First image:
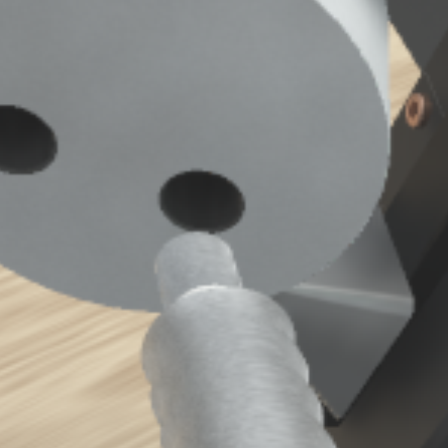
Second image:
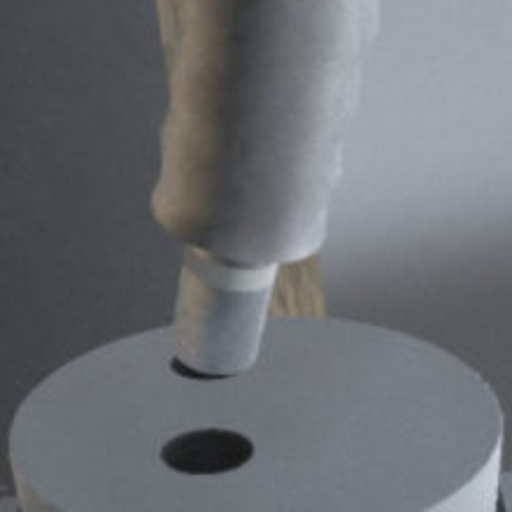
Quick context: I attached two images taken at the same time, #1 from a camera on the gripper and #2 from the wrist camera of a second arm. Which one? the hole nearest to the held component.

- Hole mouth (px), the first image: (201, 203)
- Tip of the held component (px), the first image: (193, 263)
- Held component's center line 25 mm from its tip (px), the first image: (238, 416)
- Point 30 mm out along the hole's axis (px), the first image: (181, 408)
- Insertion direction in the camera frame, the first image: [-0.02, -0.82, 0.57]
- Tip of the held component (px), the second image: (213, 349)
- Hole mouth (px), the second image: (207, 451)
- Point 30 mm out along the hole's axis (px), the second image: (182, 156)
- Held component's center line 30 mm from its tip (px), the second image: (272, 46)
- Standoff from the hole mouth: 11.0 mm
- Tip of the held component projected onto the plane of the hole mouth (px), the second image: (221, 447)
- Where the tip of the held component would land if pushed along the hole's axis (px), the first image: (200, 193)
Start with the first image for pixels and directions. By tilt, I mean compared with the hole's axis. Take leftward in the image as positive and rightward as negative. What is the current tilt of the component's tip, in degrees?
13°
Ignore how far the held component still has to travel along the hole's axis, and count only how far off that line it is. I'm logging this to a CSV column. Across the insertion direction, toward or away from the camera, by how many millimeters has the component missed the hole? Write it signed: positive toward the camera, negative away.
1.5
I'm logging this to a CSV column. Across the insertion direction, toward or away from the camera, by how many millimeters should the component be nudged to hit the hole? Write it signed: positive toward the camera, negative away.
-1.5
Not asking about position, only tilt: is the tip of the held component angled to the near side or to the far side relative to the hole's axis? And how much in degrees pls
Far side, 10°
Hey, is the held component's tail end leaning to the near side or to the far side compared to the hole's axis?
Near side
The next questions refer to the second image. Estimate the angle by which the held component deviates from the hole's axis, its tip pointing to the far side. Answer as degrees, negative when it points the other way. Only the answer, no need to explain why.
11
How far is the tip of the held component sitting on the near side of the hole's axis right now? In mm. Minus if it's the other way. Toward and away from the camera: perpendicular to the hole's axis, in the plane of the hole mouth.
-0.5
